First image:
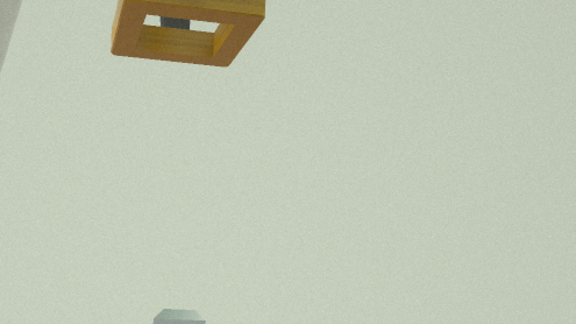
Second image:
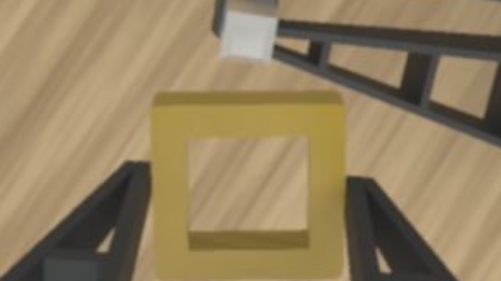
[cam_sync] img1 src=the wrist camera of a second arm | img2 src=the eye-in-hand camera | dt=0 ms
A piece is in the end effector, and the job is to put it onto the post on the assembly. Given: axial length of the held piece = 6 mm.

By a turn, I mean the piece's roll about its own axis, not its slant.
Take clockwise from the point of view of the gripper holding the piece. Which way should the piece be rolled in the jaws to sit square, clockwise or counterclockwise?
Clockwise
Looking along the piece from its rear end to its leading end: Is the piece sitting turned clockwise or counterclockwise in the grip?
Counterclockwise
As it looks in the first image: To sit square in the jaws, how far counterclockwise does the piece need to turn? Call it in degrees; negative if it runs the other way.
+4
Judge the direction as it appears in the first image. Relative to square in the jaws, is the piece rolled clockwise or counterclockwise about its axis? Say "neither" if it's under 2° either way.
Clockwise
